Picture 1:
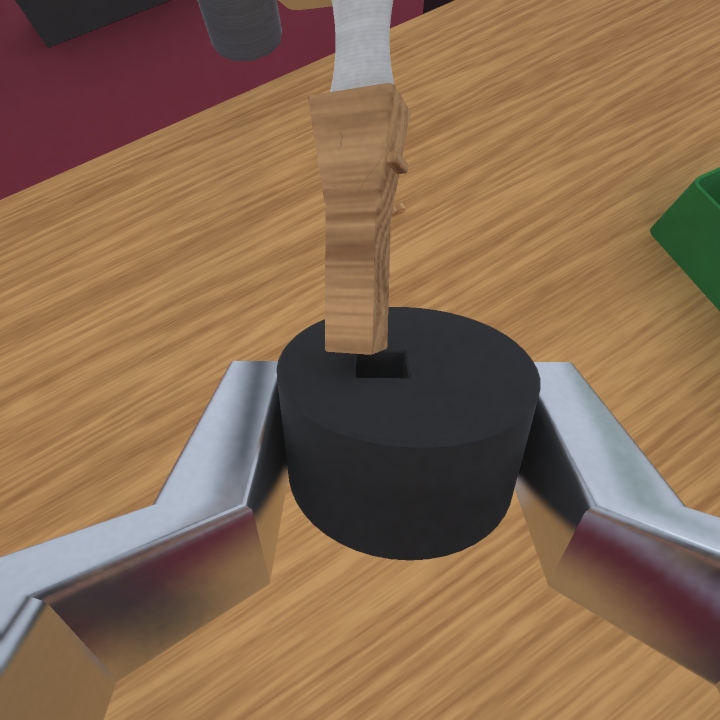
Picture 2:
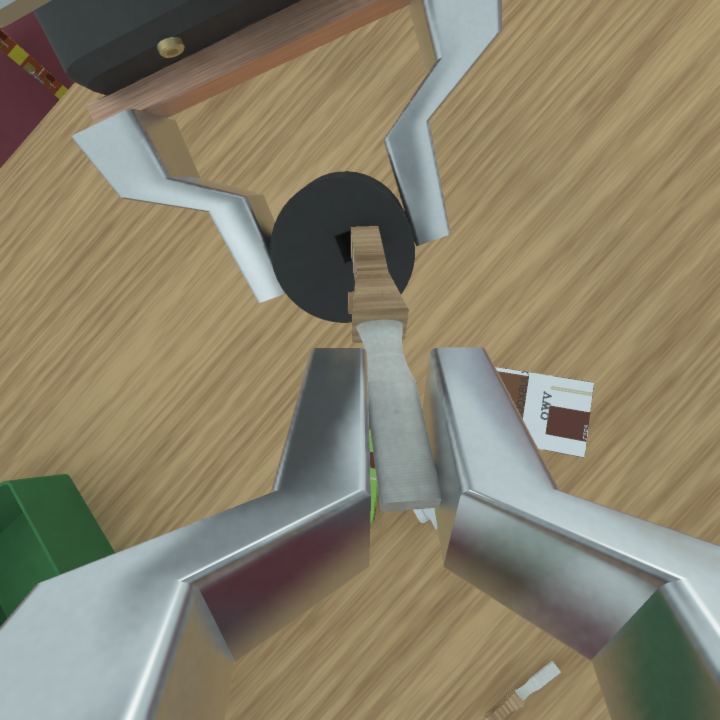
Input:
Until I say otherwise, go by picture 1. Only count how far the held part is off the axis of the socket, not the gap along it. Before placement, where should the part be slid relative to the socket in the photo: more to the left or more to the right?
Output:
It should be slid more to the right.
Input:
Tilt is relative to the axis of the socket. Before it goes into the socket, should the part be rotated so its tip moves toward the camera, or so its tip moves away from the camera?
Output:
It should be rotated so its tip moves away from the camera.
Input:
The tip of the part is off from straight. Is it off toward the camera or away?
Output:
toward
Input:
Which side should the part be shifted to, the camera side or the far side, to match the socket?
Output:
The far side, 1 mm.
